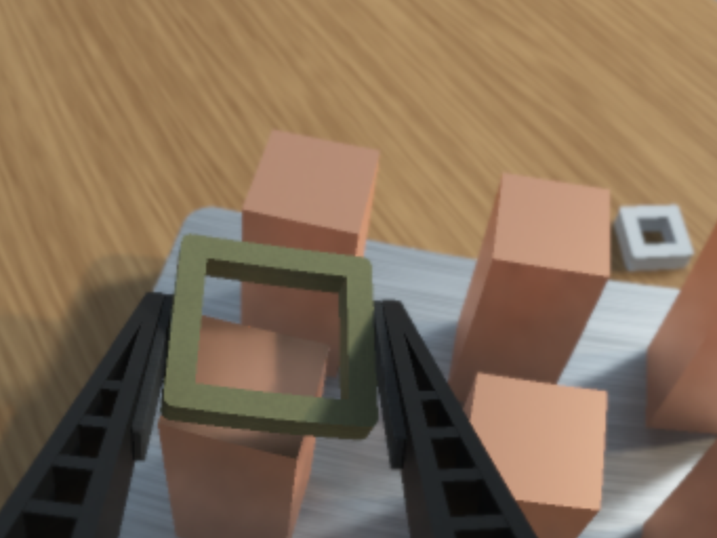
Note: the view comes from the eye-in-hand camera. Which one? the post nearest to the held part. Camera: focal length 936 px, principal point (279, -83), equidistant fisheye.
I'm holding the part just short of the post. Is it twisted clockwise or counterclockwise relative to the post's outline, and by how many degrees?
Counterclockwise, 13 degrees.
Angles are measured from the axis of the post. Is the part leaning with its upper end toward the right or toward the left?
Its upper end is leaning toward the right.
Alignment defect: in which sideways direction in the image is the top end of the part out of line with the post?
Right
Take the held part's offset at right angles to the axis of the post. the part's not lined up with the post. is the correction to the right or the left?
to the left
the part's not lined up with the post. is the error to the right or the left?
to the right
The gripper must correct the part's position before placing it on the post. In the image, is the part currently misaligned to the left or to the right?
To the right
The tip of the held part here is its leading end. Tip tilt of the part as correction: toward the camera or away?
As correction, the tip should be tilted 2° toward the camera.
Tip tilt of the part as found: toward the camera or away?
As found, the tip is tilted 2° away from the camera.
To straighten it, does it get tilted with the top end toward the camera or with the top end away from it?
Top away
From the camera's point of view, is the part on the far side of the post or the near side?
The far side
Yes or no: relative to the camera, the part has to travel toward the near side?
Yes
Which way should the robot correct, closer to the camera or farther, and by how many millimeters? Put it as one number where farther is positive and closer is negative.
-4 mm
